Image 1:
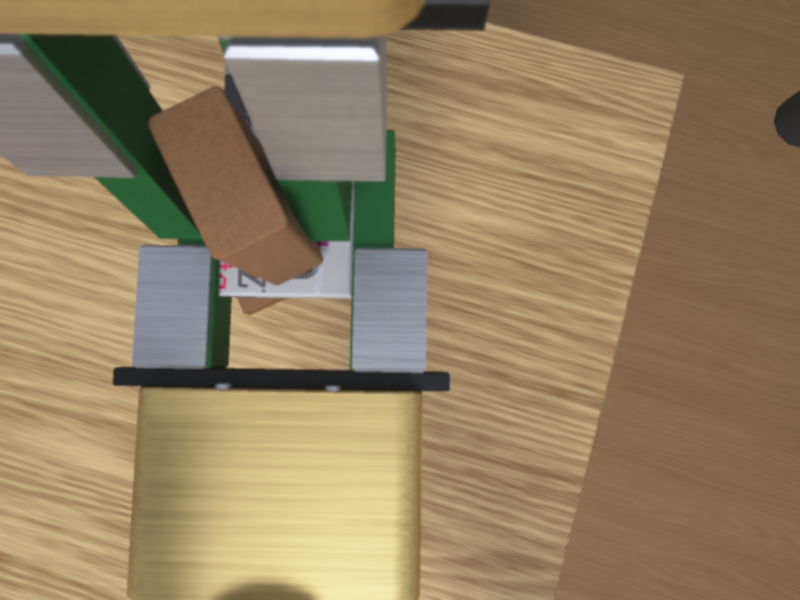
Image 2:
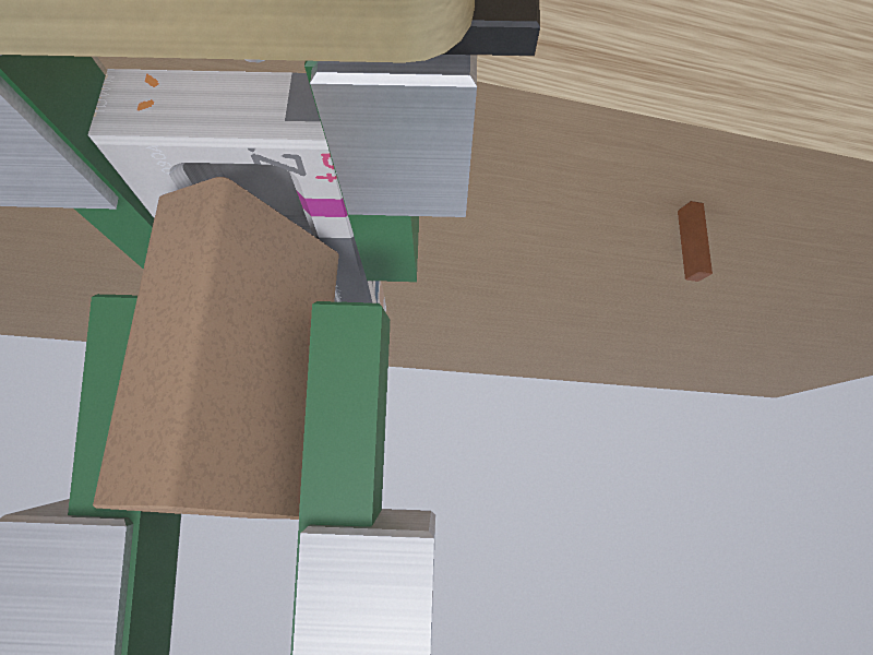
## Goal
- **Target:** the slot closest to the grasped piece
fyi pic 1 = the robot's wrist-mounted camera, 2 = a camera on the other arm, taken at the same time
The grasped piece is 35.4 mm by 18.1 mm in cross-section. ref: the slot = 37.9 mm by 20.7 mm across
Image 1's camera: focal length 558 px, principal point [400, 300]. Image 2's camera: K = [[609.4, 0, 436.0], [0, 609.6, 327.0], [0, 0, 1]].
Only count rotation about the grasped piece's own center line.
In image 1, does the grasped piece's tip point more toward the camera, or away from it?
Away
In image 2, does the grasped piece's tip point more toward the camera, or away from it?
Away
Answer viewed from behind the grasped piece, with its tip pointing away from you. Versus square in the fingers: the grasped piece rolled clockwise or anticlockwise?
Anticlockwise
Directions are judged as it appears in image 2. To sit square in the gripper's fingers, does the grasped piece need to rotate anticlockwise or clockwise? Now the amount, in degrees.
28 degrees clockwise
